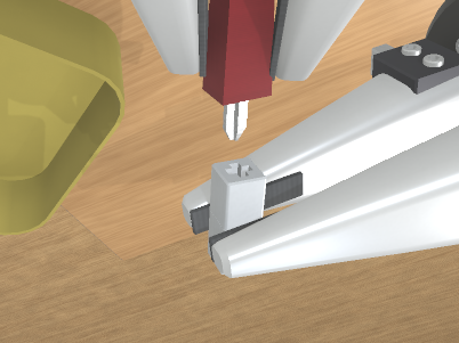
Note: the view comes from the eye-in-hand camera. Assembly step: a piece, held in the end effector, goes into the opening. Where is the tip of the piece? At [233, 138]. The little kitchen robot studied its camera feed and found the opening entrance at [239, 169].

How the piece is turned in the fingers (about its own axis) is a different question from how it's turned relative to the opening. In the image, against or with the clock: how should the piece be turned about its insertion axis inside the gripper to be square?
with the clock

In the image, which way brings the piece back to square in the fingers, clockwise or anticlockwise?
clockwise

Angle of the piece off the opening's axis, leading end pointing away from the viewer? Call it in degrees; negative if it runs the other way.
0
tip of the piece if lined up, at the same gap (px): [240, 149]

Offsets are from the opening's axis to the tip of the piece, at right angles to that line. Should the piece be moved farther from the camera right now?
No

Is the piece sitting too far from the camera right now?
Yes

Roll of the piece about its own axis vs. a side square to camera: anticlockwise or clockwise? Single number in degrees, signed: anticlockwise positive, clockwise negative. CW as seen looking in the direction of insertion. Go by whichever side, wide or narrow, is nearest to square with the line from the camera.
+31
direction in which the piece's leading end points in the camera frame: [0.00, 0.85, 0.53]
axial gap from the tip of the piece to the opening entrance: 4.8 mm
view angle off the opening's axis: 59°
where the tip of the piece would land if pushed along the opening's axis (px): [232, 158]

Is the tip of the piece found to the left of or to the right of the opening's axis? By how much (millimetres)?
left, 1.5 mm

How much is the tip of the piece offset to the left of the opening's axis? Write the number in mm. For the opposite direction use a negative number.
+1.5
